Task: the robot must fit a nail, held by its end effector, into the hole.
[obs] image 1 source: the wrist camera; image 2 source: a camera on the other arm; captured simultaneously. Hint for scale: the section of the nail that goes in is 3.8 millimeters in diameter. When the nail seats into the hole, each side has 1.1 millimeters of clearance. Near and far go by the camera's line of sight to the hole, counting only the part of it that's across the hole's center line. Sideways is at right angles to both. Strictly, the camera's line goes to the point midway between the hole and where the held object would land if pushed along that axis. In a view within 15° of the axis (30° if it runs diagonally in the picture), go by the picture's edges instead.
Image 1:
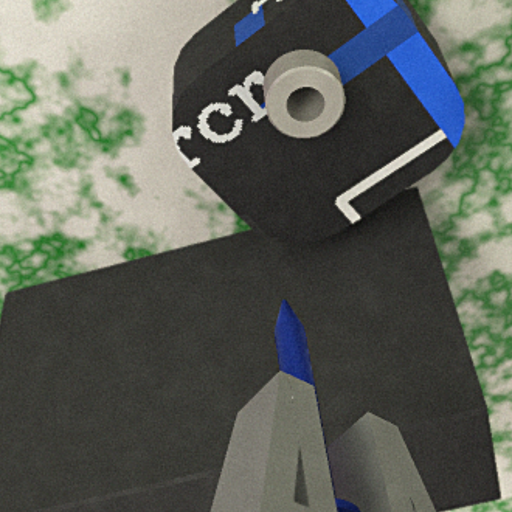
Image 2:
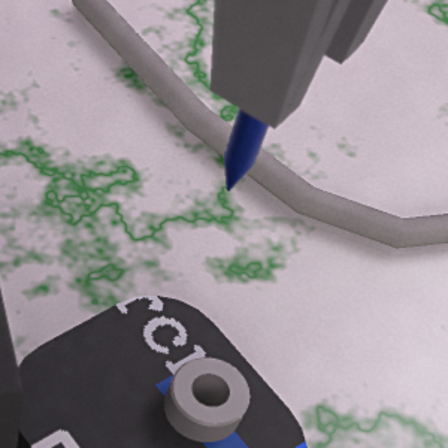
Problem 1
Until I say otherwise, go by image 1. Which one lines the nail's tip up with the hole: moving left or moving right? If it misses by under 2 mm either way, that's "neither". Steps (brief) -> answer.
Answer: Leading end at (284, 300), hole at (305, 104)
Gap along the axis ≈ 37.8 mm
Pushed straight in, it lands at (265, 142)
Its miss has a component of 45.4 px left
Scale that way ≈ 6.5 px/mm
Offset = 45.4 / 6.5 = 7.0 mm
Final answer: Right

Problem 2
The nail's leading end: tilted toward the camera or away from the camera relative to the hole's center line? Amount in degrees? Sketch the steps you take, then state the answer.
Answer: If it were straight, the nail would be seen about 41° from end-on
It's seen about 42° from end-on
Its back end leans 42 - 41 = 1° away from the camera, so its leading end points toward the camera
Final answer: Toward, 1 degree

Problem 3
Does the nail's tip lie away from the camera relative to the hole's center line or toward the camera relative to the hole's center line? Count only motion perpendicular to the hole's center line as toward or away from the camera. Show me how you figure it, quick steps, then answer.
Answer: Image 1: leading end at (284, 300), hole at (305, 104)
Image 2: leading end at (228, 189), hole at (210, 390)
Let g be the gap along the axis, d the offset away from image 1's camera, and s the offset to the right in image 1
s ≈ -7.0 mm
In image 1 it looks 23.2 mm out along the axis: 0.5 g + 0.87 d + 0.04 s = 23.2
In image 2 it looks 23.1 mm out along the axis: 0.54 g - 0.43 d - 0.73 s = 23.1
Solving: g = 37.6 mm, d = 5.4 mm
Final answer: Away
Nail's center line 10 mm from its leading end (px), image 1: (293, 356)
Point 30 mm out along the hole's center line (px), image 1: (327, 221)
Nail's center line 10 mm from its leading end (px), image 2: (249, 131)
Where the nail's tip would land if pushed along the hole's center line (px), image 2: (169, 352)

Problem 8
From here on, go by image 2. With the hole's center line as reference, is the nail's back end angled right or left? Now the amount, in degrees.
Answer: 0 degrees

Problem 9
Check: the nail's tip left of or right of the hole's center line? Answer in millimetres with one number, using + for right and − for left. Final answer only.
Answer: -8.0

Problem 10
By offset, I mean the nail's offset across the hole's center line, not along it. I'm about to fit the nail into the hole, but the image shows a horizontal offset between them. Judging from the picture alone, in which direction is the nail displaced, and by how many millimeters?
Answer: Left, 8.0 mm.
